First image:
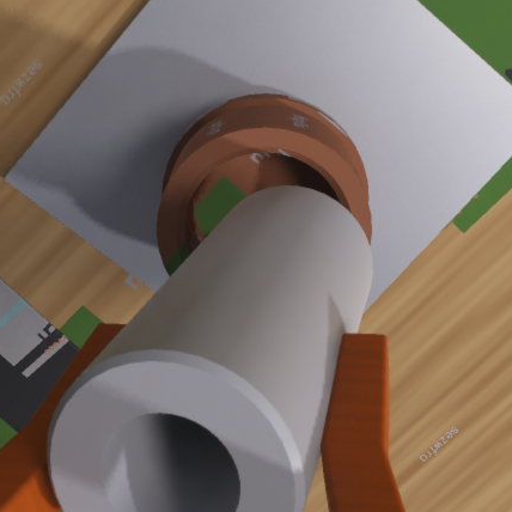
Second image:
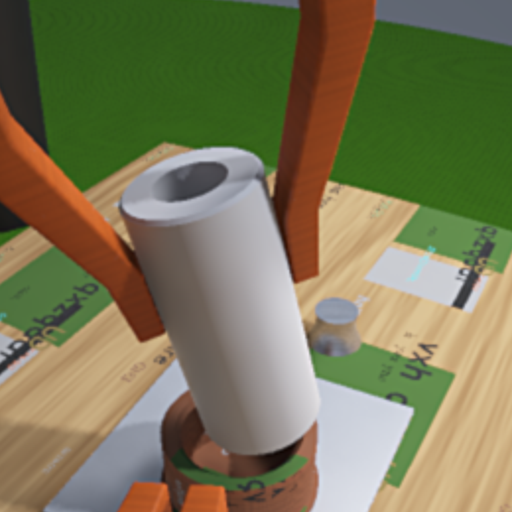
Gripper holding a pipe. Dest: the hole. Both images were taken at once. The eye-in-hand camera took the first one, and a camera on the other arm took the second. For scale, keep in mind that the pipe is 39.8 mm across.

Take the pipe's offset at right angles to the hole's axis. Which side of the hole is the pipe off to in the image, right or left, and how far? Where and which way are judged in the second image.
Right, 7.5 mm
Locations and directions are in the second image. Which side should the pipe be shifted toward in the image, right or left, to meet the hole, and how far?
Left, 7.5 mm
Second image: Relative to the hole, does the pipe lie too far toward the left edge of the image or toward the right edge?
It lies too far toward the right edge.
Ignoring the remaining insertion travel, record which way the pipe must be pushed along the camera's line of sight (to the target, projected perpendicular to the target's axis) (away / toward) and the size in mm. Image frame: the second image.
Away, 2.1 mm
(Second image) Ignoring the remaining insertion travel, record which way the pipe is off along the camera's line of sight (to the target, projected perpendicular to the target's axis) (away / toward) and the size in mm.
Toward, 2.1 mm
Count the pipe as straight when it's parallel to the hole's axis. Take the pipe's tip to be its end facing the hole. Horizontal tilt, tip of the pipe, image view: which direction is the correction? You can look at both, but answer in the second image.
Left
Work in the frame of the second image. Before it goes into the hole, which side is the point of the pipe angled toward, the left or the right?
It's angled toward the right.
